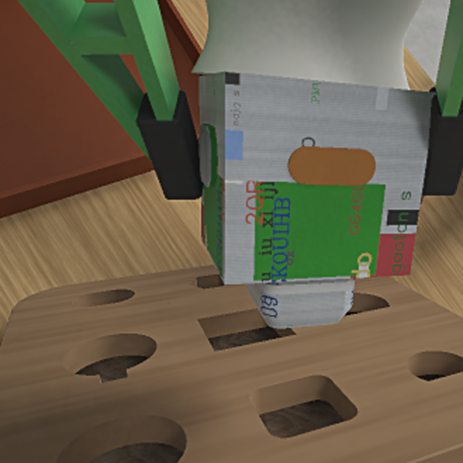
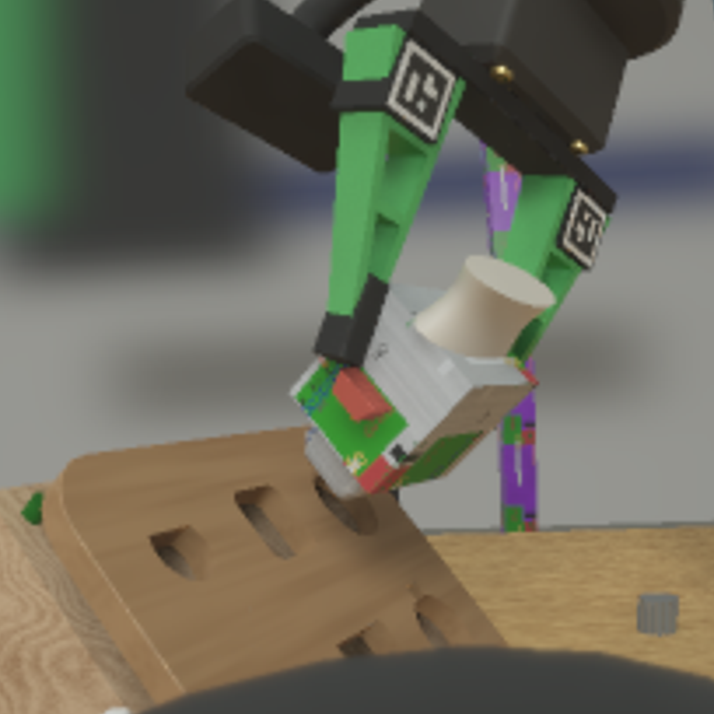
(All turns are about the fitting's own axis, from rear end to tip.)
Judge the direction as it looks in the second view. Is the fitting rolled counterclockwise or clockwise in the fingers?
counterclockwise
